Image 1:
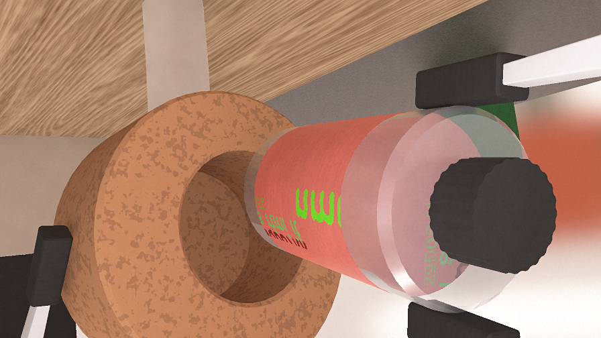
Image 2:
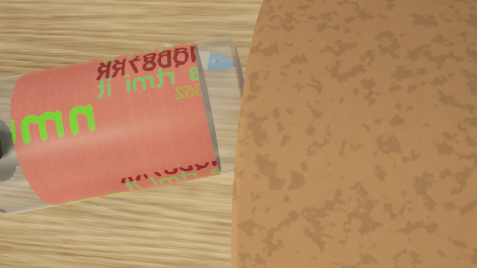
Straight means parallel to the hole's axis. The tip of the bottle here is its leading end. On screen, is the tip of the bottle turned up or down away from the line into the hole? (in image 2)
up
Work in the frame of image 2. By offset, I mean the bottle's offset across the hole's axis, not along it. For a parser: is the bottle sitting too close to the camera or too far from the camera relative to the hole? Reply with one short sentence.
It is too far from the camera.
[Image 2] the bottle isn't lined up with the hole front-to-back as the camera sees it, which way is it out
back, away from the camera
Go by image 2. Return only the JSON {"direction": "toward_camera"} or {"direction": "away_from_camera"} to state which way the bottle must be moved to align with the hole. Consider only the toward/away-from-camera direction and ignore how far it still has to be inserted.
{"direction": "toward_camera"}
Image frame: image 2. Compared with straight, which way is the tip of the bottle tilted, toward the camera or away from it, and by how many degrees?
Away from the camera, 13°
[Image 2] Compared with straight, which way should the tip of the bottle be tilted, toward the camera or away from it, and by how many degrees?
Toward the camera, 13°
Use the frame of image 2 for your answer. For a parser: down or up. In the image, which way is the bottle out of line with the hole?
up
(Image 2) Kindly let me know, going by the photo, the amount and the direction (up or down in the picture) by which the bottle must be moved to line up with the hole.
Down, 14 mm
